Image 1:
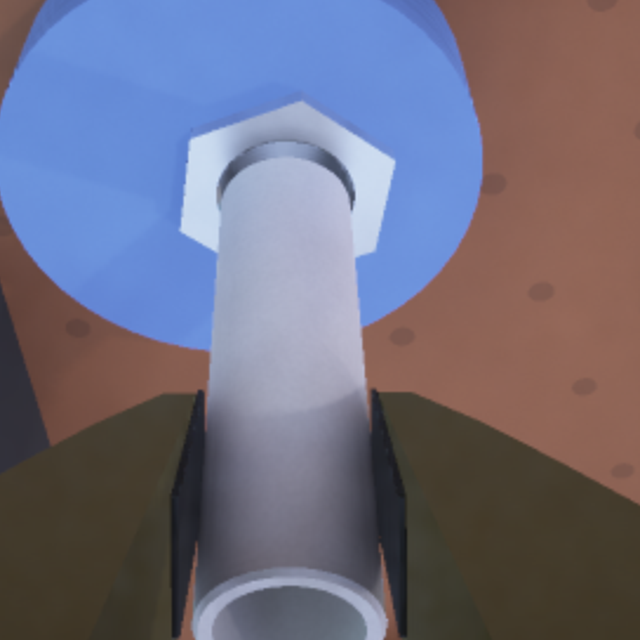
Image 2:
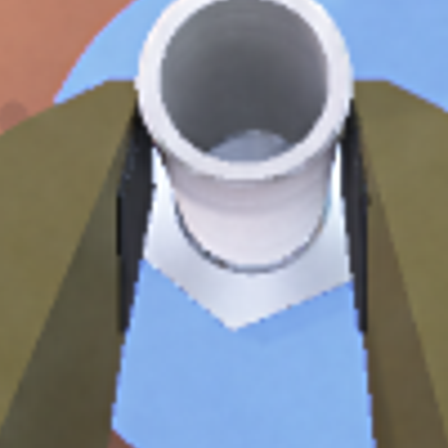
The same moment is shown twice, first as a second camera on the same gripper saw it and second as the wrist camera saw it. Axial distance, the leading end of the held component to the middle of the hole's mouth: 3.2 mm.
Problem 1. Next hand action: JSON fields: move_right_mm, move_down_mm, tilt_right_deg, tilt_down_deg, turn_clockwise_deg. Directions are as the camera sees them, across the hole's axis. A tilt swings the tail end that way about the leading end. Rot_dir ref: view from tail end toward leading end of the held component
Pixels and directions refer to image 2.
{"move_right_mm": 0.0, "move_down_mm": 0.0, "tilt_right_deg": 0, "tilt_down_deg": 0, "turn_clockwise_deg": 0}
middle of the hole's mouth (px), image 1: x=285, y=196
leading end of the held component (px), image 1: x=285, y=209
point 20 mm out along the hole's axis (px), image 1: x=286, y=280
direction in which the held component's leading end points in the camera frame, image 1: [0.00, -0.52, 0.86]
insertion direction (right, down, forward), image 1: [0.01, -0.51, 0.86]
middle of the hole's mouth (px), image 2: x=252, y=192
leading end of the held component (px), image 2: x=252, y=189
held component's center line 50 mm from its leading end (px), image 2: x=247, y=121
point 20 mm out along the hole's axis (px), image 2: x=251, y=170
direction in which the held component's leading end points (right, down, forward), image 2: [0.00, 0.36, 0.93]
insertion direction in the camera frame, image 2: [0.00, 0.36, 0.93]
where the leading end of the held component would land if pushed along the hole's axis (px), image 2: x=252, y=192
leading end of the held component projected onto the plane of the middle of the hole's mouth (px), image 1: x=285, y=197
